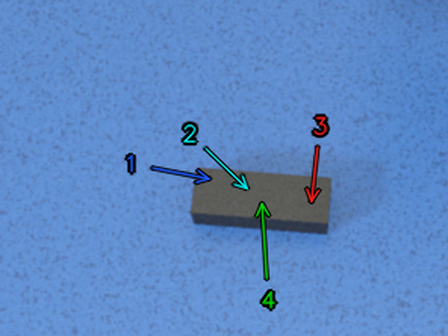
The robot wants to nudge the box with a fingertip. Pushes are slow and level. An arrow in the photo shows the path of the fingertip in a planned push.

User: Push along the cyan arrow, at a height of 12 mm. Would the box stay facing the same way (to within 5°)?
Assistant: No
